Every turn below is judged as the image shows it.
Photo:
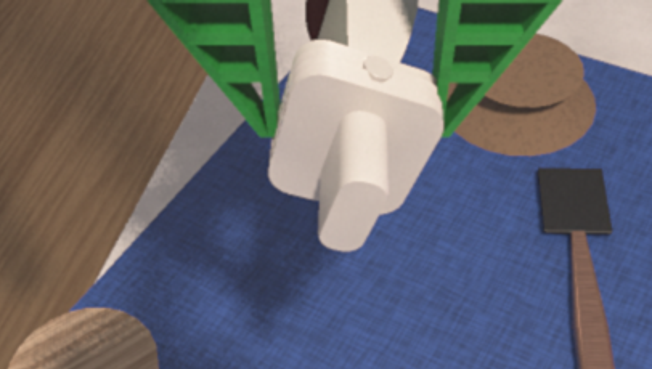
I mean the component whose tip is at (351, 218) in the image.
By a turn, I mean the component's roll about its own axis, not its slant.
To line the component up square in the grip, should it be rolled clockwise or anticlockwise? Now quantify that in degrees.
anticlockwise, 19°

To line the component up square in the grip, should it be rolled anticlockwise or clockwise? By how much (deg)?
anticlockwise, 19°
